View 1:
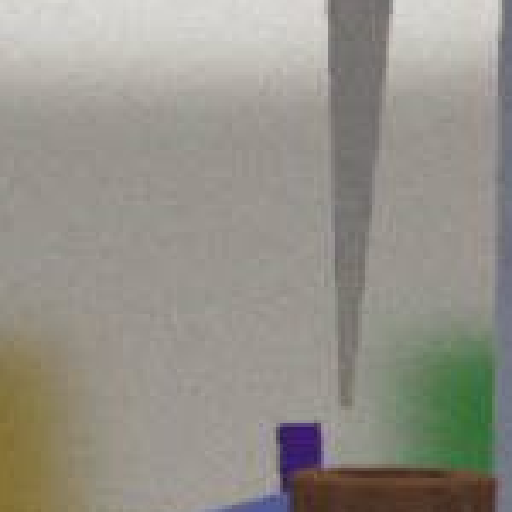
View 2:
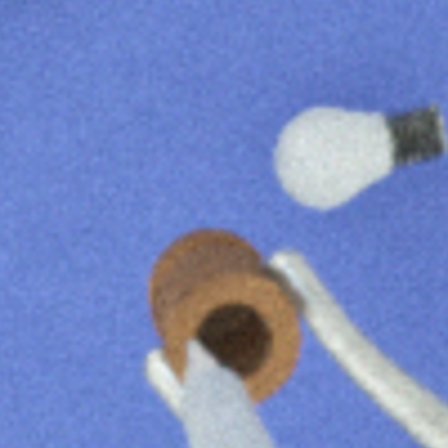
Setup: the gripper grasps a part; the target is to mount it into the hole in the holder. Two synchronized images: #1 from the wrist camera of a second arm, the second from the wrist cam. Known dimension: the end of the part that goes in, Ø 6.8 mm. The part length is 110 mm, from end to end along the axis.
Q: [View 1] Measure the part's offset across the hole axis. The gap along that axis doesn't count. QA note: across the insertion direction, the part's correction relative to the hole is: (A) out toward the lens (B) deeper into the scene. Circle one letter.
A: A

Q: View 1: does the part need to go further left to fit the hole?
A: no

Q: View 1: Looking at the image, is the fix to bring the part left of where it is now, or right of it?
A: The fix is to bring it right.

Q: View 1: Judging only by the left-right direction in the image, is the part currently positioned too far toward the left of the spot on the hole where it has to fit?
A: Yes
